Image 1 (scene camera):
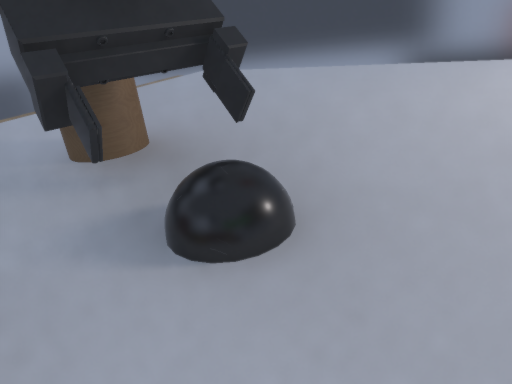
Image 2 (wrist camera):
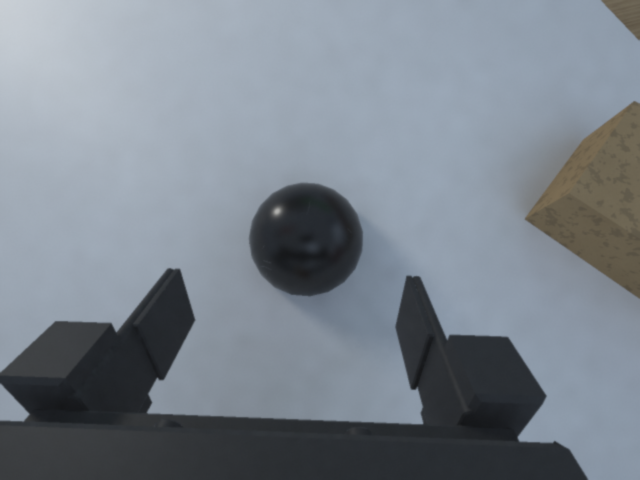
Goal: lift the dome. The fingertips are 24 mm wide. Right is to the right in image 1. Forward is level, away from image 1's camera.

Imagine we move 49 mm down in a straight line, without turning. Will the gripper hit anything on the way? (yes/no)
yes
